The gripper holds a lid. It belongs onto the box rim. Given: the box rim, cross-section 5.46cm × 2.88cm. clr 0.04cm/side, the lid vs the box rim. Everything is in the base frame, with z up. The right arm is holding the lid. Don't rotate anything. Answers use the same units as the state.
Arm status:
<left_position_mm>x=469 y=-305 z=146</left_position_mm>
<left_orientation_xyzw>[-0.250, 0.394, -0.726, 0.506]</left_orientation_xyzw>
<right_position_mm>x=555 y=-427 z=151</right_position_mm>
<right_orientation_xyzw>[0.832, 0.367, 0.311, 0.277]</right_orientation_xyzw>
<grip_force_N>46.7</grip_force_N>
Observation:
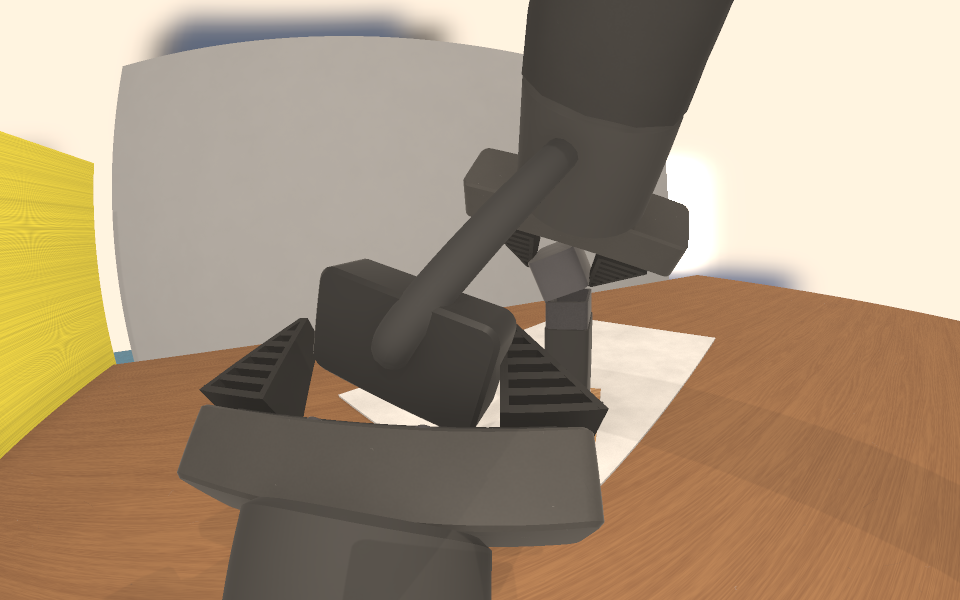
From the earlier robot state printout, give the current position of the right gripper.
x=555 y=-427 z=151
